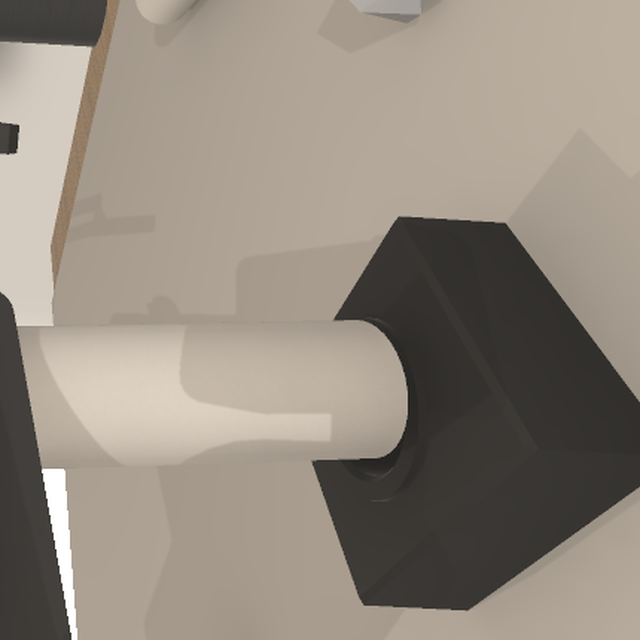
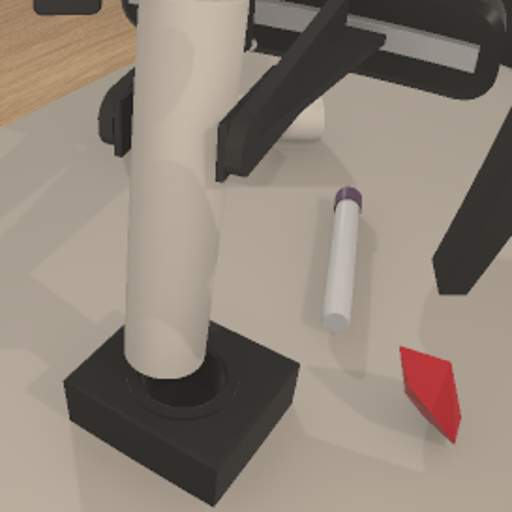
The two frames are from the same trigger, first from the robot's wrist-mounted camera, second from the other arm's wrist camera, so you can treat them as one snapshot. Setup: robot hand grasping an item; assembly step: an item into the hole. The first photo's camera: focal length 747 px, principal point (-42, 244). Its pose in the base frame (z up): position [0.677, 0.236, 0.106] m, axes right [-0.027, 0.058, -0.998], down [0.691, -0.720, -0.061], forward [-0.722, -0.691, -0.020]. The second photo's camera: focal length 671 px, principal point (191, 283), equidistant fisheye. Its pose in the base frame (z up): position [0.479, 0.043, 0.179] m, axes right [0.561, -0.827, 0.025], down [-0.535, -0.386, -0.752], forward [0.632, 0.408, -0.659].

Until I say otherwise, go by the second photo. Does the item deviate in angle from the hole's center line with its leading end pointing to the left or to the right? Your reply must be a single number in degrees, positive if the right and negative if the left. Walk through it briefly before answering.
Leading end at (164, 350)
50 mm back along its center line: (175, 211)
If it were straight, that would be at (164, 218)
The difference has a component of 11.2 px to the right
At about 3.81 px/mm, that's 11.2 / 3.81 = 2.9 mm
Its rear end leans asin(2.9 / 50) = 3° that way, so its leading end points to the left
So: -3
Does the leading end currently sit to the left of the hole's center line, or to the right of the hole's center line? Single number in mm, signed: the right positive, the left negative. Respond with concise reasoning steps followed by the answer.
Leading end at (164, 350), hole at (183, 373)
Gap along the axis ≈ 4.0 mm
Pushed straight in, it lands at (164, 359)
Its miss has a component of 18.5 px to the left
Scale that way ≈ 3.22 px/mm
Offset = 18.5 / 3.22 = 5.7 mm
So: -5.7
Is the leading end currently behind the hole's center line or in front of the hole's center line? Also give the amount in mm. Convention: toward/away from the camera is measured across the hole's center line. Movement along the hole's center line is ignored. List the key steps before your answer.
The second photo: leading end at (164, 350), hole at (183, 373)
The first photo: leading end at (361, 388), hole at (361, 407)
Let g be the gap along the axis, d the offset away from the second photo's camera, and s the offset to the right in the second photo
s ≈ -5.7 mm
In the second photo it looks 6.9 mm out along the axis: 0.66 g + 0.75 d + 0.02 s = 6.9
In the first photo it looks -0.2 mm out along the axis: 0.87 g - 0.47 d + 0.17 s = -0.2
Solving: g = 4.0 mm, d = 5.8 mm
So: Behind, 5.8 mm
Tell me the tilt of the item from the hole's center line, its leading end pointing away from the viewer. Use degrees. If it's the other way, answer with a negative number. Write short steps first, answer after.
If it were straight, the item would be seen about 43° from end-on
It's seen about 47° from end-on
Its rear end leans 47 - 43 = 4° away from the viewer, so its leading end points toward the viewer
So: -4
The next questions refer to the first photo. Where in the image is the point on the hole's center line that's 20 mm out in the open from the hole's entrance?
(259, 401)
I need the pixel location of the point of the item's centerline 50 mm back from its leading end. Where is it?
(97, 394)
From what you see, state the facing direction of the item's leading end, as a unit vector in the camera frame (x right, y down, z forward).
[1.00, -0.01, 0.08]
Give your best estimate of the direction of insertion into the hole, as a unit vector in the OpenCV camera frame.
[1.00, 0.06, 0.02]
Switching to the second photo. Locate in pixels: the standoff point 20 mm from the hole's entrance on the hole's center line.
(184, 327)
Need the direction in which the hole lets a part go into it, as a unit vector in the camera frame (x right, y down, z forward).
[-0.03, 0.75, 0.66]
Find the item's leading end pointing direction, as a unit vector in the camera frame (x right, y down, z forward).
[-0.08, 0.80, 0.60]
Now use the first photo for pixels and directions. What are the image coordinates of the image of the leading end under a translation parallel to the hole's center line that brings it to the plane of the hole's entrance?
(383, 389)
